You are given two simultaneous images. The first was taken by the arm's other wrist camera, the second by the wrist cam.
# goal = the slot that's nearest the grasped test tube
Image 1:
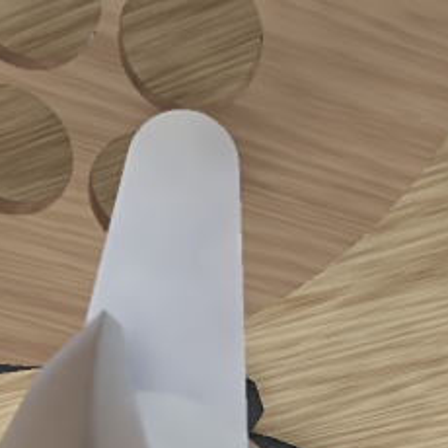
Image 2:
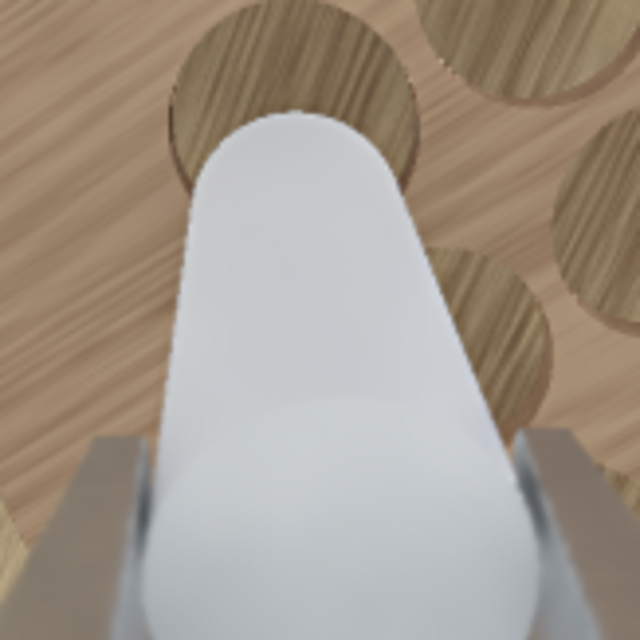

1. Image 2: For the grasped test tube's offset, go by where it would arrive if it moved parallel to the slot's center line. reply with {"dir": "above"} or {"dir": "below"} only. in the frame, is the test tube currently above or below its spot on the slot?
{"dir": "below"}
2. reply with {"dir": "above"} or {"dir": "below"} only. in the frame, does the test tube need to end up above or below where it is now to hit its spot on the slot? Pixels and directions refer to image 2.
{"dir": "above"}
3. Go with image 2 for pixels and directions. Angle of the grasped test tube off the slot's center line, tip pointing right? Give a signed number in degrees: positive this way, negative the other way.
-1
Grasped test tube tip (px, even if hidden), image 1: [183, 166]
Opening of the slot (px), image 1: [151, 194]
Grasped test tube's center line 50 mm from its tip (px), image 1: [169, 289]
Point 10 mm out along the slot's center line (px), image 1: [148, 215]
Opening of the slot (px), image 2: [295, 132]
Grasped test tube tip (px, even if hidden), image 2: [297, 219]
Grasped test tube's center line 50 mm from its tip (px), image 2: [315, 360]
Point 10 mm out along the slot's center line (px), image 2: [296, 150]
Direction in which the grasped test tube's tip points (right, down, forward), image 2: [-0.10, -0.45, 0.89]
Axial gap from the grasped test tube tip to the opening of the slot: 0.4 mm
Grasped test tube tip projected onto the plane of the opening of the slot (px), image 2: [297, 218]
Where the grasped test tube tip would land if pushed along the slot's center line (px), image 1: [183, 165]
